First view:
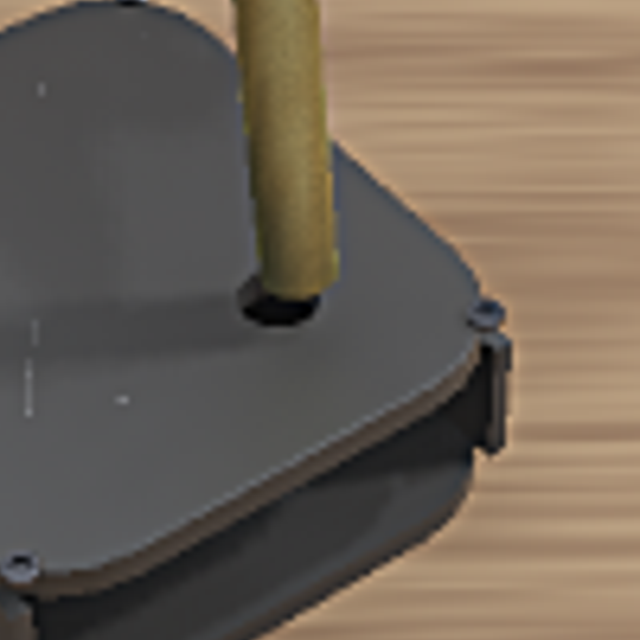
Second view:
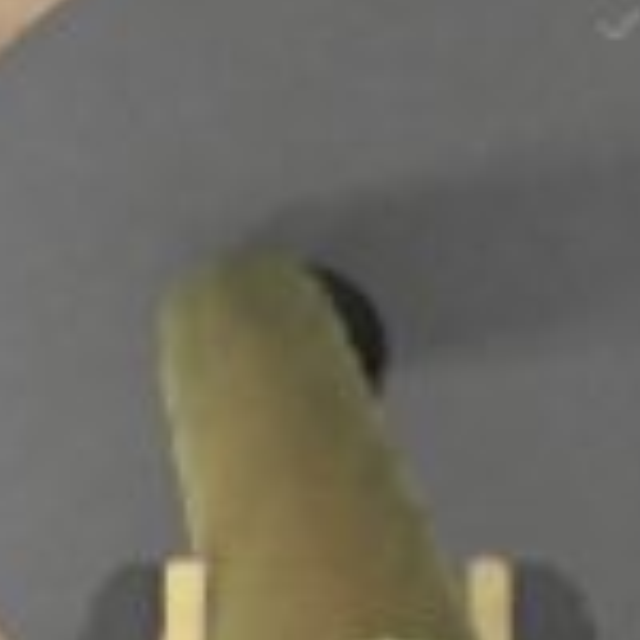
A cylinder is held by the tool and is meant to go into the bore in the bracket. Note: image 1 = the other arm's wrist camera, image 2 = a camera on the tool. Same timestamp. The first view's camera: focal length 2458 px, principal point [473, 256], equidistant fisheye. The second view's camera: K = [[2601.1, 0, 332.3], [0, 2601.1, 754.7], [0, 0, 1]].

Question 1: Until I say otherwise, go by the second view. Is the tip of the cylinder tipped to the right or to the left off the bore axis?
left
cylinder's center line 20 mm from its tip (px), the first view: [288, 152]
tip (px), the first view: [299, 273]
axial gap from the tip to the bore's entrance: 7 mm
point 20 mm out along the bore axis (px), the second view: [305, 405]
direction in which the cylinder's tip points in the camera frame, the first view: [0.03, 0.80, 0.60]
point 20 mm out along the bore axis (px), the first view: [276, 191]
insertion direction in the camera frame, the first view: [-0.04, 0.72, 0.69]
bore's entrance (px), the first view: [278, 297]
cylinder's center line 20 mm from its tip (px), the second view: [277, 432]
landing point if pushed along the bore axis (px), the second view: [247, 325]
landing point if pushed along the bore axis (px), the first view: [299, 308]
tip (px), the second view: [248, 339]
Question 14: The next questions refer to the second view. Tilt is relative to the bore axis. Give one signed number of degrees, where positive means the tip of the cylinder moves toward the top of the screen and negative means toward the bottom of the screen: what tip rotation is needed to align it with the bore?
-7
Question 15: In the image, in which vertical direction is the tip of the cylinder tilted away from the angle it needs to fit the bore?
Up
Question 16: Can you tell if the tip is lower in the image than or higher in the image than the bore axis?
higher
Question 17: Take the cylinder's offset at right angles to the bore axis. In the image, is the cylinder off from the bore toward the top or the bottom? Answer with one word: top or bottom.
top
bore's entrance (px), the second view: [296, 357]
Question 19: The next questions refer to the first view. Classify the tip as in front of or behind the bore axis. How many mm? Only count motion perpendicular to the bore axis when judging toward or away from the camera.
2 mm in front
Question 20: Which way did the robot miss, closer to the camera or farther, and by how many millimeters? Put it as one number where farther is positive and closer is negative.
-2 mm
